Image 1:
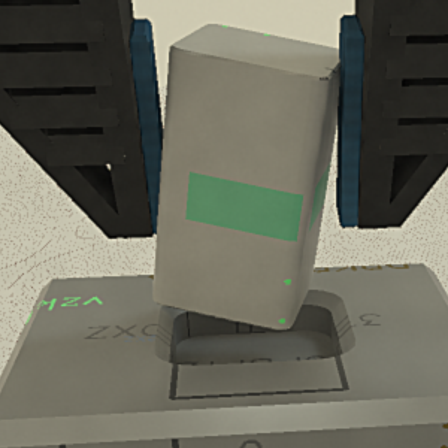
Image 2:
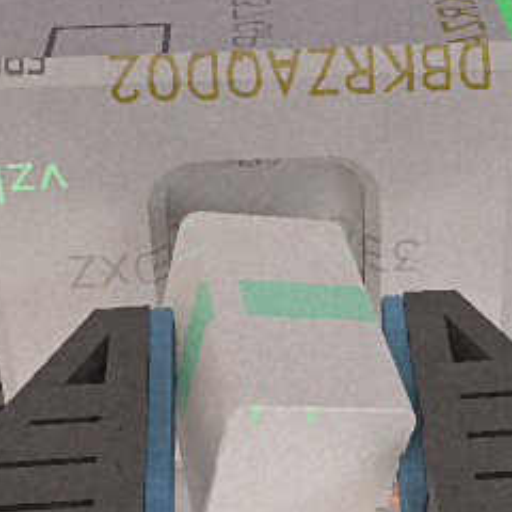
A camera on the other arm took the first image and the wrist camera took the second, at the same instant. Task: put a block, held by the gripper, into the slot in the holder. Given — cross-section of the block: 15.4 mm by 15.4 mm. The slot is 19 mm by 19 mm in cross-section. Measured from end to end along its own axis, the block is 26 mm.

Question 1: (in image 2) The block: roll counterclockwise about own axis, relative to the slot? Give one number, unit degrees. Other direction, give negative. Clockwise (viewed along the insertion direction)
-14
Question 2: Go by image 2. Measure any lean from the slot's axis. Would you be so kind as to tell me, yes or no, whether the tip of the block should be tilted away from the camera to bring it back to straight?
Yes
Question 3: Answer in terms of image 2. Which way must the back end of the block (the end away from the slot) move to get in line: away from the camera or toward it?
Toward it
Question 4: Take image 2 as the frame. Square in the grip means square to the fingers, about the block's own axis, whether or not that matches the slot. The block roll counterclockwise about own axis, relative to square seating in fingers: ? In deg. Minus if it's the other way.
-15
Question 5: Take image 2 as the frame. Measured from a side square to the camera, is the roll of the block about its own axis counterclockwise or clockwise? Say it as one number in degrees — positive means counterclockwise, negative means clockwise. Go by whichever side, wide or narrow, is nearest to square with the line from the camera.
-24
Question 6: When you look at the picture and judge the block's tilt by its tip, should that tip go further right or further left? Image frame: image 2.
The tip should go further right.
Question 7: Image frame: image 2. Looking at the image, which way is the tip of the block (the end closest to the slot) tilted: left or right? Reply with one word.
left
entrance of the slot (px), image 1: x=254, y=323
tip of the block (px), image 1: x=235, y=291
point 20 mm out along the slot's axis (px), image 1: x=244, y=146
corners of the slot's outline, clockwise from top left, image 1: x=173, y=299, x=328, y=292, x=345, y=352, x=166, y=361
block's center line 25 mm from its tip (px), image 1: x=262, y=61
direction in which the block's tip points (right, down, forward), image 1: [-0.16, 0.84, 0.52]
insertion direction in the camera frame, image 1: [0.01, 0.88, 0.47]
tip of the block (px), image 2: x=248, y=281
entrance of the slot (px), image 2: x=268, y=258
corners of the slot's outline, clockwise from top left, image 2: x=160, y=177, x=365, y=168, x=366, y=333, x=176, y=344
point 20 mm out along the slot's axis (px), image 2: x=272, y=385
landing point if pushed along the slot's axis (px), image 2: x=248, y=259
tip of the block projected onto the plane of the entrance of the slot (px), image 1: x=237, y=324
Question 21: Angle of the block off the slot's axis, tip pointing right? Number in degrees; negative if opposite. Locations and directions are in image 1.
-9
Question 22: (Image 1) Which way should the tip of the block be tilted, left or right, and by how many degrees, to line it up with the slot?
Right, 9 degrees
